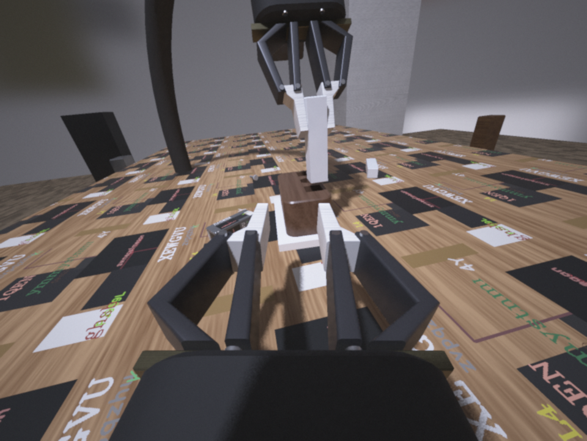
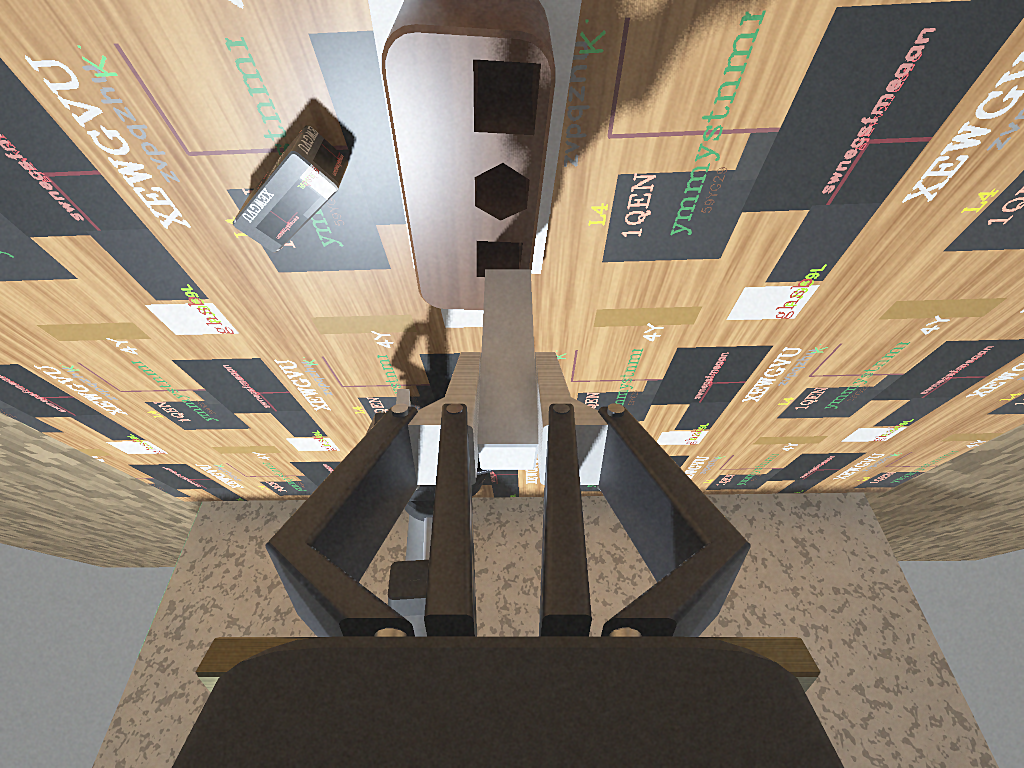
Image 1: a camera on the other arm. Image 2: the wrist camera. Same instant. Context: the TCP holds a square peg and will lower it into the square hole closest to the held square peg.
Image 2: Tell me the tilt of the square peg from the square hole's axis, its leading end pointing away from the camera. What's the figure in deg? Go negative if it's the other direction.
0

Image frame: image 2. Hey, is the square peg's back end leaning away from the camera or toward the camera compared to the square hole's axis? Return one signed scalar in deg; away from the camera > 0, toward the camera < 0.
0

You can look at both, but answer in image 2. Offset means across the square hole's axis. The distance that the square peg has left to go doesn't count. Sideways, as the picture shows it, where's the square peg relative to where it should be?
Too far right

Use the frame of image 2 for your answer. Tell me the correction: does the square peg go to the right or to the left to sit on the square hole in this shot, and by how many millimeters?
To the left, 4.1 millimeters

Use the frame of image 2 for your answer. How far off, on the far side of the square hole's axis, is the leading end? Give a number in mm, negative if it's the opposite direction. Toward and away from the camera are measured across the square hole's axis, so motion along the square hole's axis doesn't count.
4.7

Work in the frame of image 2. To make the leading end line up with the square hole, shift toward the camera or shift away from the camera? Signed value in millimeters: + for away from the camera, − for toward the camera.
-4.7

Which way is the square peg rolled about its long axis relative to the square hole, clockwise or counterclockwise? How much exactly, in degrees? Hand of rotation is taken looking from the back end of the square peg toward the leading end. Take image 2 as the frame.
counterclockwise, 3 degrees

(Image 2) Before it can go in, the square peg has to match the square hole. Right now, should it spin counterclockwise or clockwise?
clockwise
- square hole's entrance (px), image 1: [313, 188]
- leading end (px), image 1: [317, 180]
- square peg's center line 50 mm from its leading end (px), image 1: [315, 133]
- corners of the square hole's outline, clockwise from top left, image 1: [303, 186], [319, 184], [323, 190], [306, 192]
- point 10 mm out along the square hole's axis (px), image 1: [312, 180]
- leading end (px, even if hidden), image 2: [507, 285]
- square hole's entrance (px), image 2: [498, 260]
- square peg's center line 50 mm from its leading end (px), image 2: [507, 378]
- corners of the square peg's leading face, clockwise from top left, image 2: [487, 269], [528, 269], [526, 299], [489, 299]
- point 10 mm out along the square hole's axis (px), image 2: [498, 275]
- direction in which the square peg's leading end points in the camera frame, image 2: [0.00, -0.83, 0.56]
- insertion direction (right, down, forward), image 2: [0.00, -0.83, 0.56]
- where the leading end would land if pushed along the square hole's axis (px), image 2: [507, 268]
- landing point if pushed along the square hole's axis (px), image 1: [317, 189]
